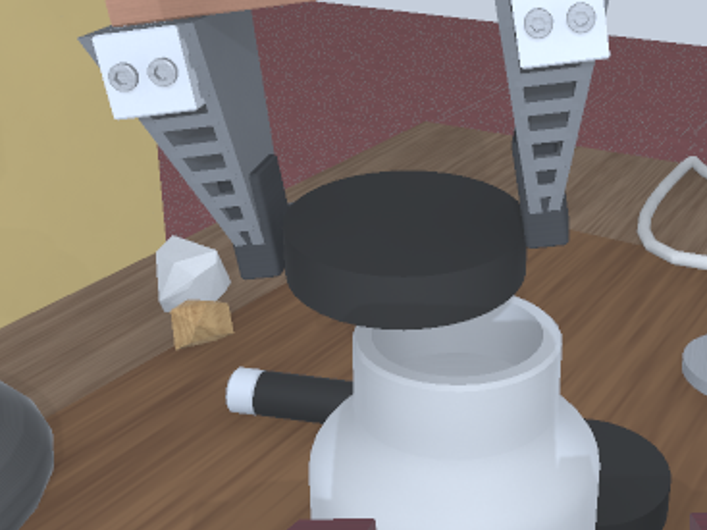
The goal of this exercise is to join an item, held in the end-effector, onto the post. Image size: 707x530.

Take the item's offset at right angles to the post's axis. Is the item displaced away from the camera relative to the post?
Yes

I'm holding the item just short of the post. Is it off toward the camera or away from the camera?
It's off away from the camera.

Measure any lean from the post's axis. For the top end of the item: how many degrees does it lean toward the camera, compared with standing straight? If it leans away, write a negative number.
+4°

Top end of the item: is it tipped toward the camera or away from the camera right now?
toward

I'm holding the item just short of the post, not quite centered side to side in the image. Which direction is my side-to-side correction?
Rightward.

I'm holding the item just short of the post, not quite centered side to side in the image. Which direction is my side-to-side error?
Leftward.

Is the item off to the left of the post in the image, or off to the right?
It's off to the left.
